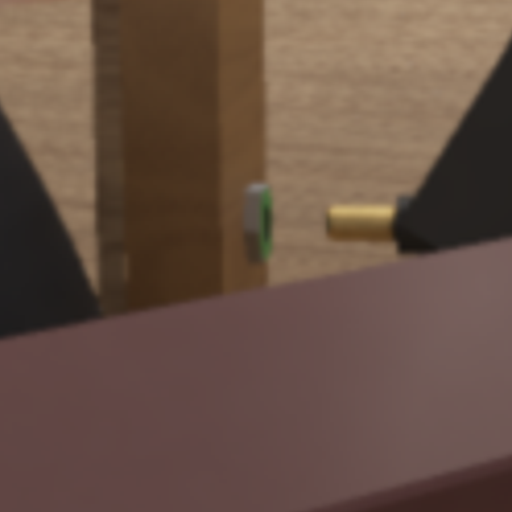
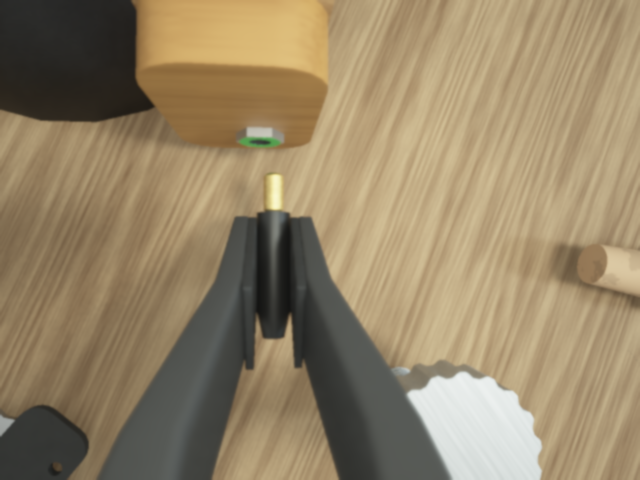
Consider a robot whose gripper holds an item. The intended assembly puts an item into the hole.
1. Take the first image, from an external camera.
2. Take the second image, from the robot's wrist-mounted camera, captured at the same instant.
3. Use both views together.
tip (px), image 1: (327, 223)
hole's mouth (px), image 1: (266, 224)
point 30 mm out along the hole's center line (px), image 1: (463, 227)
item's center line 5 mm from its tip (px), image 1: (359, 224)
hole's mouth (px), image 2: (260, 142)
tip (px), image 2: (273, 173)
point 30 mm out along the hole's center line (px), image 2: (260, 249)
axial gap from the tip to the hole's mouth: 9 mm
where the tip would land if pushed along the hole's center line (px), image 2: (273, 143)
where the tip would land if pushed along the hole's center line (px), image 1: (270, 222)
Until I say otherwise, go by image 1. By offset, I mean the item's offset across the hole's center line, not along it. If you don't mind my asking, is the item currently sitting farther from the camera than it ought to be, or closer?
farther
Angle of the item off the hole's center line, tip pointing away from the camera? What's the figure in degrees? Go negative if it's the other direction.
0
